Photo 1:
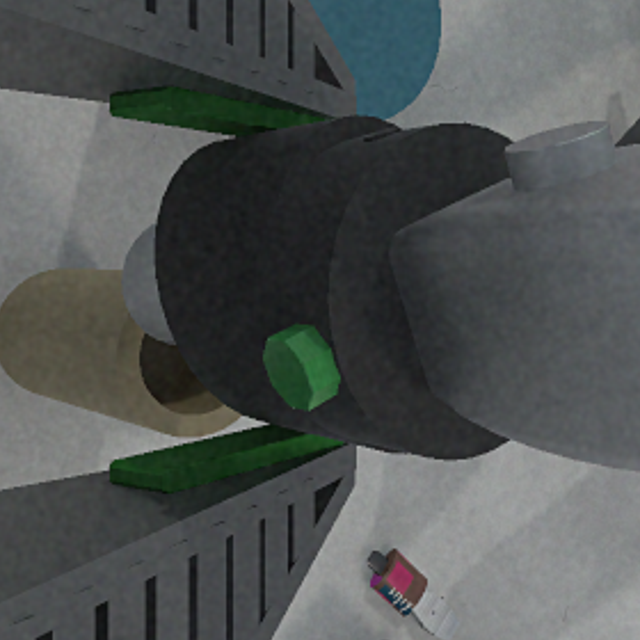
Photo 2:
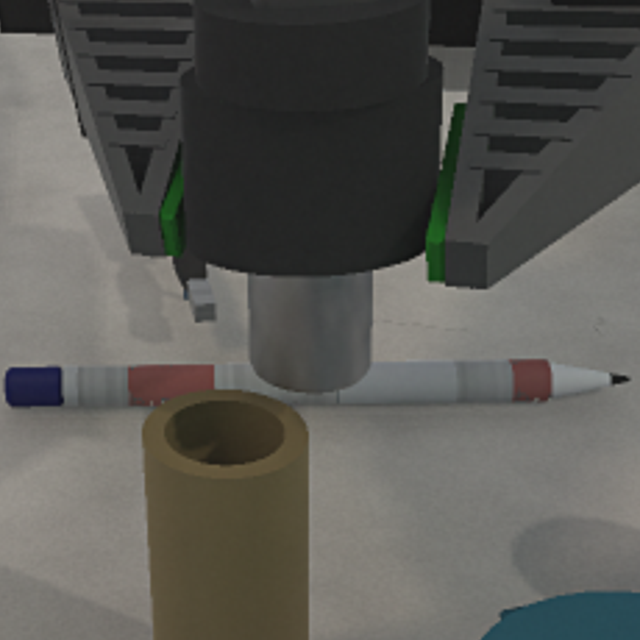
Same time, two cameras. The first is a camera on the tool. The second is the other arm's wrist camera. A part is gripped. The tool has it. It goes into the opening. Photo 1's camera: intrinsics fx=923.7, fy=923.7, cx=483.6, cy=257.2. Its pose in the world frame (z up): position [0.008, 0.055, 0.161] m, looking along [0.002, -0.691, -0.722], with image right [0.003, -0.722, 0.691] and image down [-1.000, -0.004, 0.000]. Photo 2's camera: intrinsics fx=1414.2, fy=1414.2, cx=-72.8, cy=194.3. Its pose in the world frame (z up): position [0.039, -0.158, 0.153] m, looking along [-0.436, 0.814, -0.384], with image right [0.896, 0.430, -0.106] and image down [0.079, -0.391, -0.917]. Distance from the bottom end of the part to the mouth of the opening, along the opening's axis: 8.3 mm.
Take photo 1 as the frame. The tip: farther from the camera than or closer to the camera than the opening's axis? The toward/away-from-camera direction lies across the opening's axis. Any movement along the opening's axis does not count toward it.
closer
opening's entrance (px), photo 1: (198, 354)
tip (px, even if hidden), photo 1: (183, 280)
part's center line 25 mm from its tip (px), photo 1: (297, 284)
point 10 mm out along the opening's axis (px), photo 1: (236, 360)
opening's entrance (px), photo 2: (224, 431)
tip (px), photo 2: (309, 364)
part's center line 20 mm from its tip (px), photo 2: (309, 224)
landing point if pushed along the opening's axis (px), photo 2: (309, 418)
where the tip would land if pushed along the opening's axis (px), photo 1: (152, 278)

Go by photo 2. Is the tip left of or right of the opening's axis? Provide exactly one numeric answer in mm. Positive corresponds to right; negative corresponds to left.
11.1

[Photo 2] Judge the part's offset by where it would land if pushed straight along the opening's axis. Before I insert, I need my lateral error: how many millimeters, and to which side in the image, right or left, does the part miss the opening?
11.1 mm, right
